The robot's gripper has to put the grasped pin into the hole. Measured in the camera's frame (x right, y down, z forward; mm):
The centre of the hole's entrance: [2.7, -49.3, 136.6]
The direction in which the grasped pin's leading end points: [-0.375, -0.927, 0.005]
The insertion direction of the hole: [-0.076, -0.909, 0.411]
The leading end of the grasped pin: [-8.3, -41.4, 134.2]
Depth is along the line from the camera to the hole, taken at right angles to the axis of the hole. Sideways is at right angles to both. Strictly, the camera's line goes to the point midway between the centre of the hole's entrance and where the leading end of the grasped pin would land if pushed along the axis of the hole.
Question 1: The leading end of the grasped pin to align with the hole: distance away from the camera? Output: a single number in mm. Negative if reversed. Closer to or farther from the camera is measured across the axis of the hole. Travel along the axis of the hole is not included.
-0.5
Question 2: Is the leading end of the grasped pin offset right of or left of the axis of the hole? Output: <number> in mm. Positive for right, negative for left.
-11.6
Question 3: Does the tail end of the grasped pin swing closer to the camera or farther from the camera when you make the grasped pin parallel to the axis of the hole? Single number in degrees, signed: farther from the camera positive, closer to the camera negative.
-24.1
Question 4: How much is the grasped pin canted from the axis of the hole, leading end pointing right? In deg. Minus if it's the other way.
-17.0
